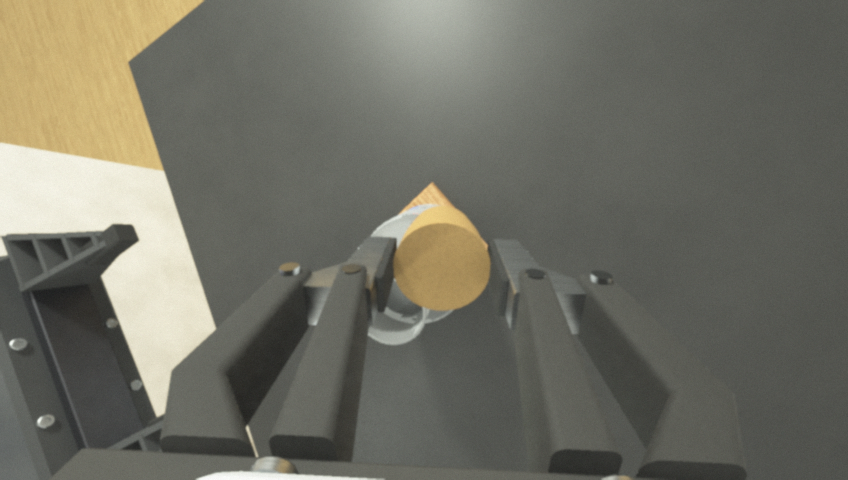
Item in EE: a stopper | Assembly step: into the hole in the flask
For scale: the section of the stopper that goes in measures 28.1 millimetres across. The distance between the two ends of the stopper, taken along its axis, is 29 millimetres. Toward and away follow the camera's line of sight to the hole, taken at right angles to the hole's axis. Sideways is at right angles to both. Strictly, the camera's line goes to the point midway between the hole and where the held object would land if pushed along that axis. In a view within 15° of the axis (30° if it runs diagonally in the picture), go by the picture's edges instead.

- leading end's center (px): [441, 236]
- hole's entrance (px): [390, 311]
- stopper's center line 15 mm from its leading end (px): [441, 251]
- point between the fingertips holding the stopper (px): [441, 253]
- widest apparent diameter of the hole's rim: 66 px
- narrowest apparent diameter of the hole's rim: 60 px
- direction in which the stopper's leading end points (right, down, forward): [0.05, -0.36, 0.93]
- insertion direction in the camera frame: [0.13, -0.19, 0.97]
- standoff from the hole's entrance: 6.1 mm
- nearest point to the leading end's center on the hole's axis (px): [387, 317]
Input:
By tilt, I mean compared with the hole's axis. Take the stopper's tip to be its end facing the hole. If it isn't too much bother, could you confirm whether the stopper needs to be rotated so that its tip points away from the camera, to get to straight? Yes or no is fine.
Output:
Yes
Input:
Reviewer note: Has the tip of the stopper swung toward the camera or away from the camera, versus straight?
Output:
The tip has swung 7.2° toward the camera.
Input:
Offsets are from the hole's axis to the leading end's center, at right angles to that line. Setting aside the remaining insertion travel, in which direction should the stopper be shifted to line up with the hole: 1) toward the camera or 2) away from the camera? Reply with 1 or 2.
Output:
2
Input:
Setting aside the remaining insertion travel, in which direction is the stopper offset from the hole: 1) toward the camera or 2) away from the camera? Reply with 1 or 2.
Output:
1
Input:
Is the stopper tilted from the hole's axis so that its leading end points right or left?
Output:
left
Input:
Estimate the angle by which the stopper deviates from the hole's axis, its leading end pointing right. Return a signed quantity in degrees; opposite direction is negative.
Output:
-9.1
